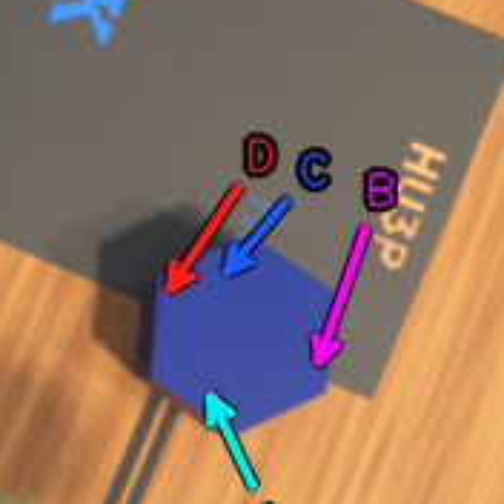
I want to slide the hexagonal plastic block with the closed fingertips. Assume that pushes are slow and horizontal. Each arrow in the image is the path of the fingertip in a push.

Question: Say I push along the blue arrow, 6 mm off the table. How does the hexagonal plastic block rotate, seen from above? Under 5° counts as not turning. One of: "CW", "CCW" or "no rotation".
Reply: CCW
